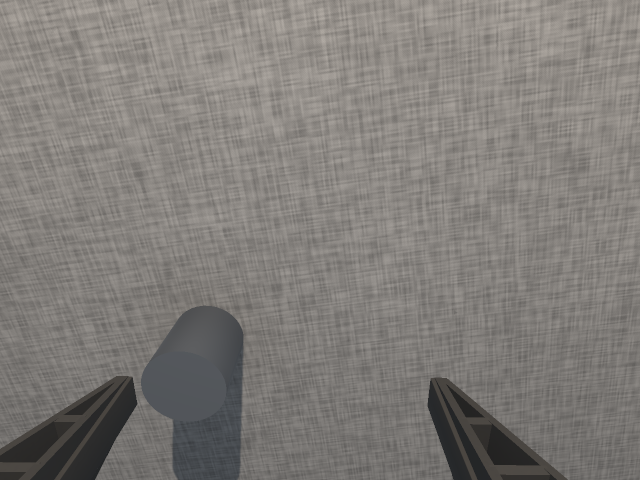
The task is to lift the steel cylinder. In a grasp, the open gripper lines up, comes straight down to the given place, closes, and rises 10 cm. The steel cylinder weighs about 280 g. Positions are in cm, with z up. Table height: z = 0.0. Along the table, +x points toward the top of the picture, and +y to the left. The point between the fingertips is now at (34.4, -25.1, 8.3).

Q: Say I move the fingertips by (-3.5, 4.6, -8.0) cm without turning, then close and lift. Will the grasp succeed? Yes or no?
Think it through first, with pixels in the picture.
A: Open fingertips: (126, 337) and (286, 338)
Their height above the table: 0.2 cm
Way in: clear.
The fingers overlap it by 3.5 cm from their tips.
Width at the pads: 3.4 cm
Once gripped, the pads press on it head-on.
Weight: about 280 g
Center of mass: (197, 359), 0.1 cm horizontally from the middle of where it's gripped
The pads can hold that.
Answer: Yes

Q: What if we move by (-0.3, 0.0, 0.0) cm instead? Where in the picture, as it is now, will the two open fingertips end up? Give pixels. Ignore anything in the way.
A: (137, 398) and (427, 400)

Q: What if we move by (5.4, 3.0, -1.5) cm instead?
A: (12, 179) and (315, 180)

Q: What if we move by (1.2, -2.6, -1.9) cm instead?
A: (242, 316) and (501, 317)

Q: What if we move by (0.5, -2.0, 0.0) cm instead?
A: (207, 374) and (505, 376)

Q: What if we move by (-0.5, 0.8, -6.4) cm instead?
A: (186, 296) and (369, 297)
